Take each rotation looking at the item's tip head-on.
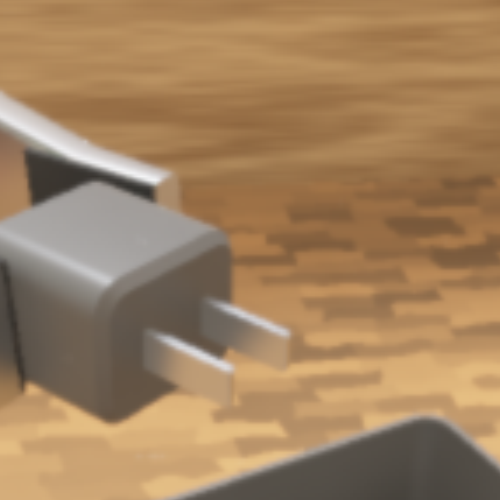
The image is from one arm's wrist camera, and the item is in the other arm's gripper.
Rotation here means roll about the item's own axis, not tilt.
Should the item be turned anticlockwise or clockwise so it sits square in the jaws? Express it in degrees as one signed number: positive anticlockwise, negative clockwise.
1

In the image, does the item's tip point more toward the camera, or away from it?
Toward
